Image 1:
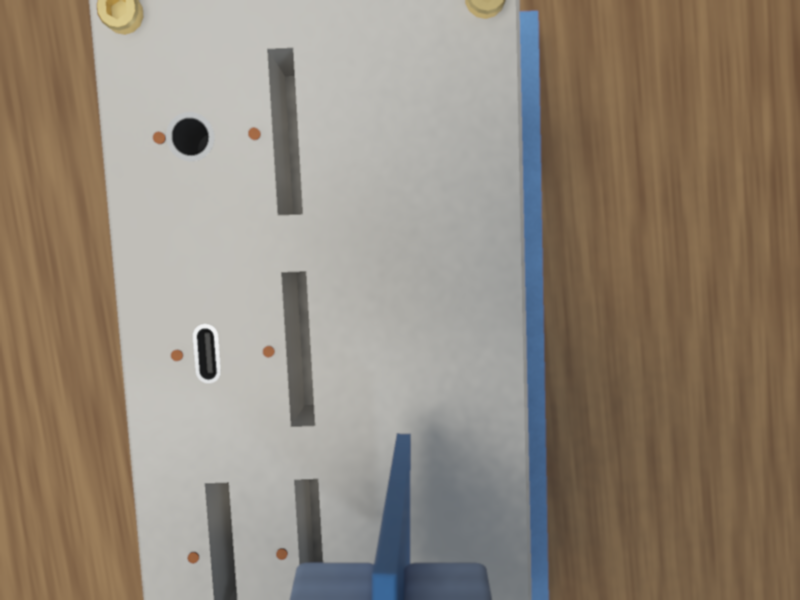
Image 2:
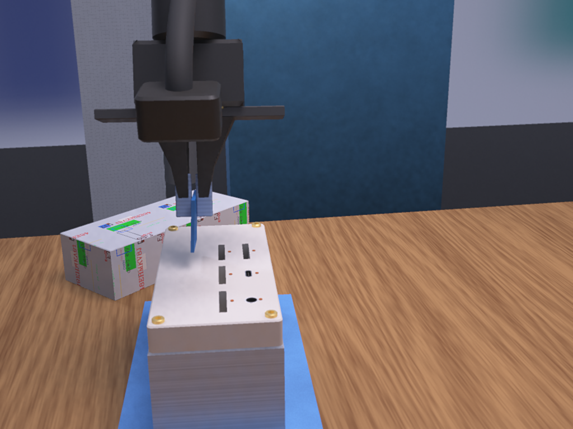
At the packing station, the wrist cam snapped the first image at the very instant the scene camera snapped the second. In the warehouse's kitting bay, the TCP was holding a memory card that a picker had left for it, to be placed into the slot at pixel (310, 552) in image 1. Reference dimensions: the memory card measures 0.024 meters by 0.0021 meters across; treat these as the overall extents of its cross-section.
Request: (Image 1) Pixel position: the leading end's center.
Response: (403, 508)
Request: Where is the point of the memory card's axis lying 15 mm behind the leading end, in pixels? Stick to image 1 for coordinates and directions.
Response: (397, 573)
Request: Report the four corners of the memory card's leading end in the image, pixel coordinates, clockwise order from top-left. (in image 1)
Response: (396, 432), (410, 432), (410, 581), (397, 581)
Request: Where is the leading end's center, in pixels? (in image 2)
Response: (193, 246)
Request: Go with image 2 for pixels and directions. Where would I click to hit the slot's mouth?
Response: (221, 252)
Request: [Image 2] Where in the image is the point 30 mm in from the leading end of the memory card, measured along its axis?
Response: (194, 198)
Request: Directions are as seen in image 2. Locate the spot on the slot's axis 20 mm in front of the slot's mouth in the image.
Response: (220, 222)
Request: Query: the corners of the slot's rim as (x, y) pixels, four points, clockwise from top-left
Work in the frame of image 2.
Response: (218, 244), (224, 244), (225, 260), (218, 260)
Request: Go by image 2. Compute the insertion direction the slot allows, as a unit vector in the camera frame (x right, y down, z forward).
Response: [0.01, 0.95, 0.32]
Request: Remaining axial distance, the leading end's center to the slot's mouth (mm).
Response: 9.5 mm
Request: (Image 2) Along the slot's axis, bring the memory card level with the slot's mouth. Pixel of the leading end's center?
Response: (194, 260)
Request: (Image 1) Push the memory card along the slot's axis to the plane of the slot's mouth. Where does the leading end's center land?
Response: (403, 481)
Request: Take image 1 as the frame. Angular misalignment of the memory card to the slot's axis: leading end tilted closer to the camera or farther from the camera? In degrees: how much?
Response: Closer, 3.2°
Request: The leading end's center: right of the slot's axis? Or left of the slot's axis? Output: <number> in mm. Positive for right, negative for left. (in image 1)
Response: 13.7
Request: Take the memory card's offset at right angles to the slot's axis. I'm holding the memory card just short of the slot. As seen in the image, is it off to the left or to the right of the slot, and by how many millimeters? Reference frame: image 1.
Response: To the right, 13.7 mm
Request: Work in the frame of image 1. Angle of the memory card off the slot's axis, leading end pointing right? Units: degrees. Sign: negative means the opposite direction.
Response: 3.0
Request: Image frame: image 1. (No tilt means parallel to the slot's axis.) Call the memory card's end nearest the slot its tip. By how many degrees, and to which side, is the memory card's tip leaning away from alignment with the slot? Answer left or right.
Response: 3.0 degrees, right
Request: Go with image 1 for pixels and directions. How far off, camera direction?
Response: 15.1 mm too close to the camera.
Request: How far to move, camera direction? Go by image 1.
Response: 15.1 mm away from the camera.
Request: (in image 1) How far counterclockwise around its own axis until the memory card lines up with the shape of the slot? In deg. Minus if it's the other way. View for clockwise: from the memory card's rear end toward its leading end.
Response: 2.4
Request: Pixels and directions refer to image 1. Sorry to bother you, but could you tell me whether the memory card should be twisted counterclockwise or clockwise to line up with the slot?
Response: Counterclockwise
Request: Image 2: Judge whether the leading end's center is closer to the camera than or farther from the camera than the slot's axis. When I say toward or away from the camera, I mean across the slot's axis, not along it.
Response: Closer
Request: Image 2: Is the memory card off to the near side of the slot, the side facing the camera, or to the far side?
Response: near
